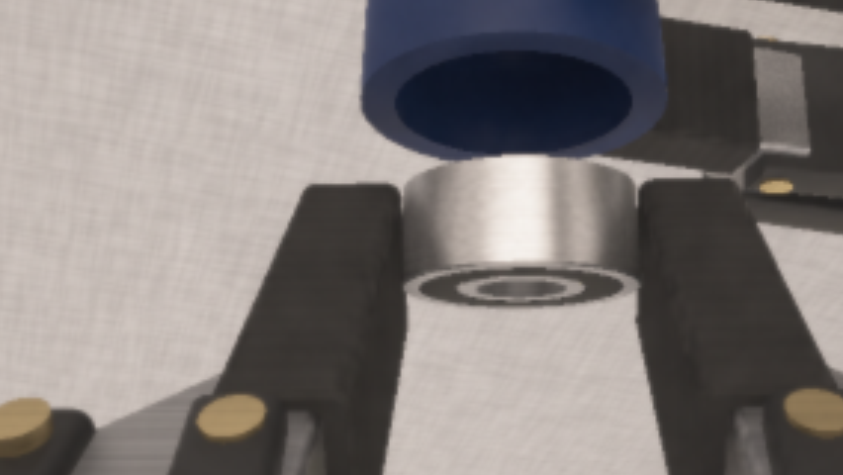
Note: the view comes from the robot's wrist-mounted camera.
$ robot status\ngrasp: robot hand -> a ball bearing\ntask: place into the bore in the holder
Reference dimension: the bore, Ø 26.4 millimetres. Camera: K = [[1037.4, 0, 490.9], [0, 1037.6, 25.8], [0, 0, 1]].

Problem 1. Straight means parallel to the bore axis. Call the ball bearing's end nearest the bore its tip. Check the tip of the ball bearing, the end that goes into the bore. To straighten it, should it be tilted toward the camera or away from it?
Away from it
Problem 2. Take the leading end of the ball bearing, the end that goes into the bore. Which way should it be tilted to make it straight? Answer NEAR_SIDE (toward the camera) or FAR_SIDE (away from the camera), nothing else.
FAR_SIDE
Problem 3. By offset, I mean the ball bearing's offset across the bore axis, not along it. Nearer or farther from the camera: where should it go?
nearer
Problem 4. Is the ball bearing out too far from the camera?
Yes
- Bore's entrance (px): [513, 107]
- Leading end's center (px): [519, 191]
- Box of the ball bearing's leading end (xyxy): [403, 156, 635, 220]
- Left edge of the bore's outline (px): [395, 109]
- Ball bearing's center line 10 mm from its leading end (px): [521, 283]
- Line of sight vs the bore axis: 64 degrees
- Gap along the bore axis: 8.4 mm
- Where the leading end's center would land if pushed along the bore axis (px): [518, 122]
